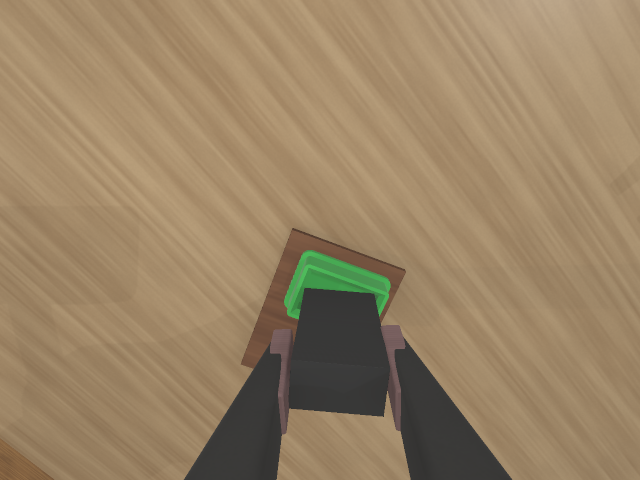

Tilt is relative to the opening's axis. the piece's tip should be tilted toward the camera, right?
yes
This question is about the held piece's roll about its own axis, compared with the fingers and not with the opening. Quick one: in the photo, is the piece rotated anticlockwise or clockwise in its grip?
It's rotated clockwise in its grip.
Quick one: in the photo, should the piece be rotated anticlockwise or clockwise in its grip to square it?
It should be rotated anticlockwise in its grip.
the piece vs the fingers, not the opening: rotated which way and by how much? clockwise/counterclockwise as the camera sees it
clockwise, 7°
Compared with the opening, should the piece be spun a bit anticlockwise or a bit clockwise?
clockwise
